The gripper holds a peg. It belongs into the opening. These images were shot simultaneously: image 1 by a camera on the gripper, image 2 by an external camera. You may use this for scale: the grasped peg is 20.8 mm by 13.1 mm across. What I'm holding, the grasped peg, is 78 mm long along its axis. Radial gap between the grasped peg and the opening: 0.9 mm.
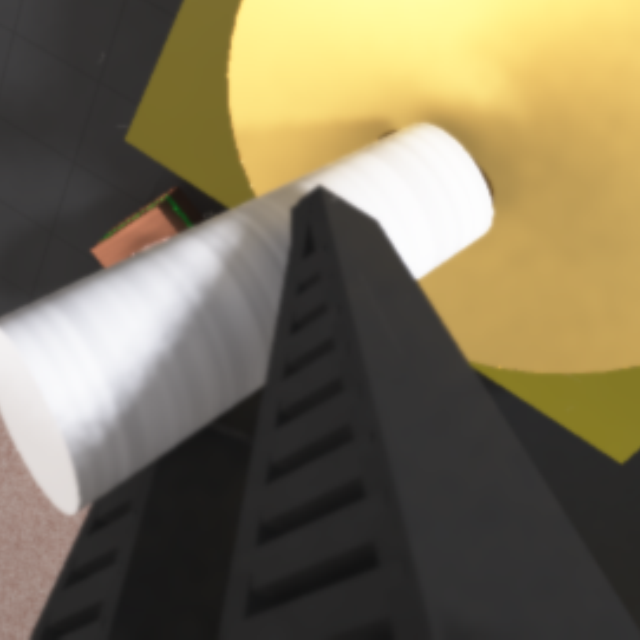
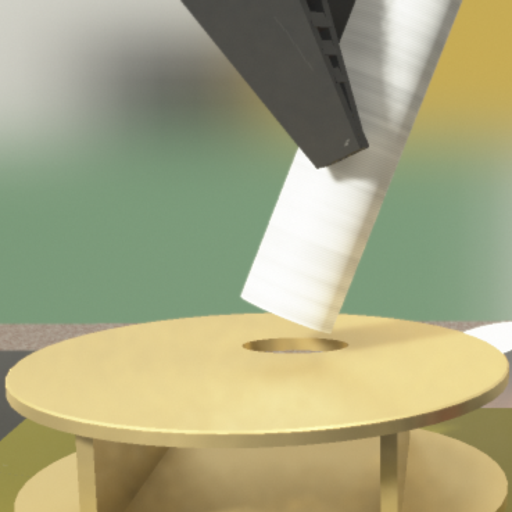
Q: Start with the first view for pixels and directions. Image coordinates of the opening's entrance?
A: (431,175)
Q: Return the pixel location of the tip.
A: (445,179)
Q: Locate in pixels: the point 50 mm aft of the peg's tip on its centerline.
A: (224,304)
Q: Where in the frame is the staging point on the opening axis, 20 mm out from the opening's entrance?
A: (407,234)
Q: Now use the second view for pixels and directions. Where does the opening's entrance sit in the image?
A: (295,345)
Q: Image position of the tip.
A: (285,314)
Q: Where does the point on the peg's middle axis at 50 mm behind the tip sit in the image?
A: (374,87)
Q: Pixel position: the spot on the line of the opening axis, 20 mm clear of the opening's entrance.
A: (293,251)
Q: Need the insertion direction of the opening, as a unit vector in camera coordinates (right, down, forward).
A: [-0.01, 0.98, 0.21]
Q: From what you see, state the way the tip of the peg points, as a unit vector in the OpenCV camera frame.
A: [-0.37, 0.93, 0.07]
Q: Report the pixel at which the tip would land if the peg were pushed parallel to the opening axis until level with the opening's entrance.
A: (286,350)
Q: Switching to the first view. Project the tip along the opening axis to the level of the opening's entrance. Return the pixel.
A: (453,158)
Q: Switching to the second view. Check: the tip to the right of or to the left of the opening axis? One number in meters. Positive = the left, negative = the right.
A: 0.0019
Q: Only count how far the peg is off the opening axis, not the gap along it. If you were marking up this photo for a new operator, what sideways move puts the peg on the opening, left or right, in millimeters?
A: Right, 1.9 mm
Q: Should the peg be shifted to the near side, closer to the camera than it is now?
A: No
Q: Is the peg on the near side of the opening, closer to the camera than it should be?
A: Yes
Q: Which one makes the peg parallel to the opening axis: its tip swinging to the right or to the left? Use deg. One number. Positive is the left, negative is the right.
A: -22
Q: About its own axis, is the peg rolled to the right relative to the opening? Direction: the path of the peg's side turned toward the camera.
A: no
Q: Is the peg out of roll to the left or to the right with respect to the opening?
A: left
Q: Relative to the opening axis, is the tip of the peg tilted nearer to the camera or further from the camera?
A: nearer
